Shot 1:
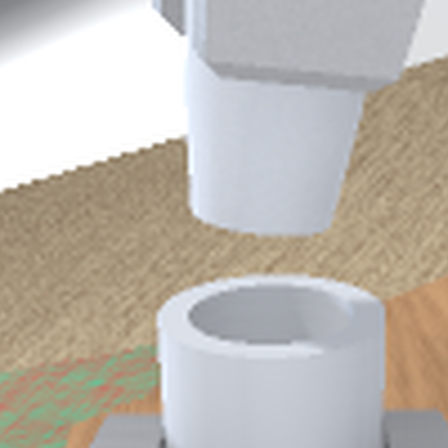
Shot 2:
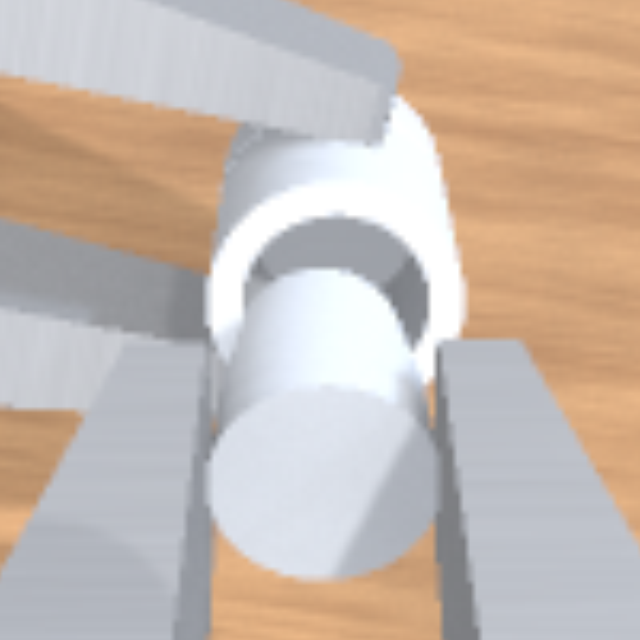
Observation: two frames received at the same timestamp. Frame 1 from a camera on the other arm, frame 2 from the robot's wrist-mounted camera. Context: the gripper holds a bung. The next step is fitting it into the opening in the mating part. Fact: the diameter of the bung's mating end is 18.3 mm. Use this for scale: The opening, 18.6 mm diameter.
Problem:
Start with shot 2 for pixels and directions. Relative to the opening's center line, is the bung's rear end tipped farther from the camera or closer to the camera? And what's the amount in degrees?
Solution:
Farther, 7°
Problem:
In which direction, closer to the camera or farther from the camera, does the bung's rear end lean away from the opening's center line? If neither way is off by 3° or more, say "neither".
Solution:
Farther
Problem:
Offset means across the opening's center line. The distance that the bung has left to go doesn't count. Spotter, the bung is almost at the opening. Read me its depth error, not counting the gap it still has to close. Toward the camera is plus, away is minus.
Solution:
+1.3 mm
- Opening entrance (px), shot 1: (271, 313)
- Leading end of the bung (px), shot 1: (261, 215)
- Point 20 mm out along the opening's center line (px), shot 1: (268, 133)
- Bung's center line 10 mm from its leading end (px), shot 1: (271, 120)
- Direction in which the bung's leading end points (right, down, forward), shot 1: [-0.10, 0.90, 0.42]
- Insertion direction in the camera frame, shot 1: [0.02, 0.89, 0.45]
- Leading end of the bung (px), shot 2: (319, 339)
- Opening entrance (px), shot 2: (335, 304)
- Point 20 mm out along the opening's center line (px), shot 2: (338, 389)
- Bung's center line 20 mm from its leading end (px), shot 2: (323, 460)
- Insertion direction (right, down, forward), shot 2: [0.00, -0.42, 0.91]
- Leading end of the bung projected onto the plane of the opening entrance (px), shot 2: (319, 292)
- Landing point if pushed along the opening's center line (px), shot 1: (263, 319)
